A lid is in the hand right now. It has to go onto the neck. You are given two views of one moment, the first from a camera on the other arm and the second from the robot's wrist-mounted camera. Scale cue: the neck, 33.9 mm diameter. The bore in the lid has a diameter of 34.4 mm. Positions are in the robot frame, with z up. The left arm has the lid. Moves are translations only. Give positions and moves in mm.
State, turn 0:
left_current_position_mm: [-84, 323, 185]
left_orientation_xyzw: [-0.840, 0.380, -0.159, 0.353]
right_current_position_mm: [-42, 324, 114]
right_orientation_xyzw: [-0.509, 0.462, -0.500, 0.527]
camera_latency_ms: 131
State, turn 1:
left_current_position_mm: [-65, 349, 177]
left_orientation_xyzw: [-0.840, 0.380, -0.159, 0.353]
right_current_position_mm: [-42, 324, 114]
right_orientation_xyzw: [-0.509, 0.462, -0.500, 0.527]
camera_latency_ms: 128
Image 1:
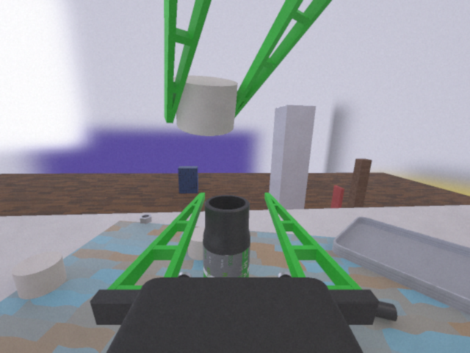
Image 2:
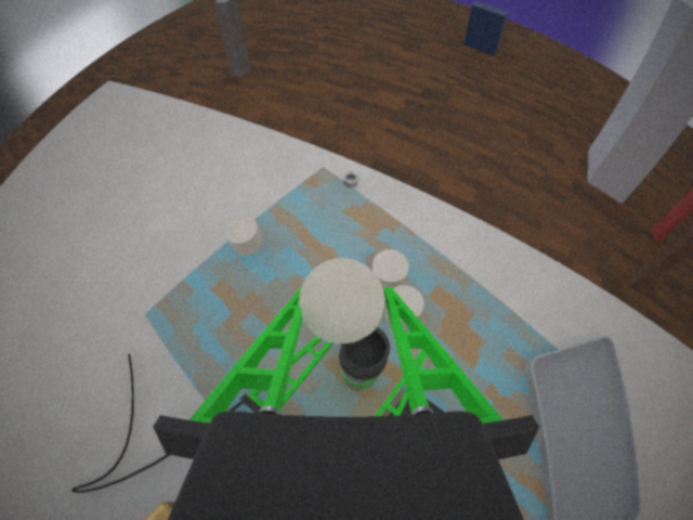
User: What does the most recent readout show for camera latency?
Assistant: 128 ms
